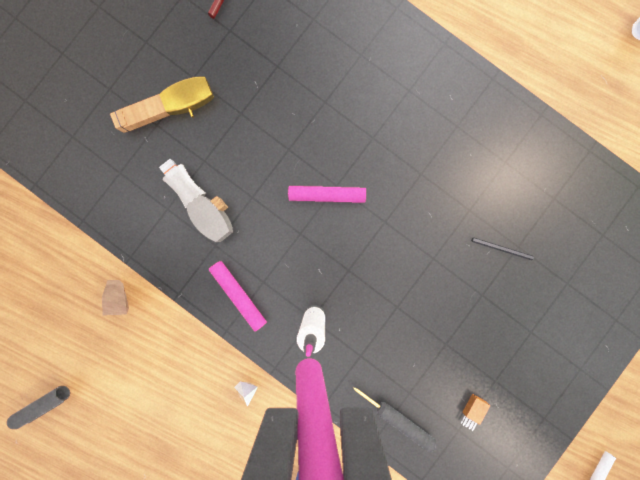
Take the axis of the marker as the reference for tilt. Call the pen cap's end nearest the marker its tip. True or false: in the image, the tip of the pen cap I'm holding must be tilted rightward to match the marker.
True
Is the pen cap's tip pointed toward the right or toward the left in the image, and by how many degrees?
Toward the left, 7.7°
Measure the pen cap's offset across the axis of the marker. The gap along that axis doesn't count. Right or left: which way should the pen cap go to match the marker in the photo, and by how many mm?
Left, 1.3 mm
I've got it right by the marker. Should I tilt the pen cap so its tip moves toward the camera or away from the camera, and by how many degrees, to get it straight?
Tip away from the camera, 4.9°
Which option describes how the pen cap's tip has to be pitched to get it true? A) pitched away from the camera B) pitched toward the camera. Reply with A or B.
A
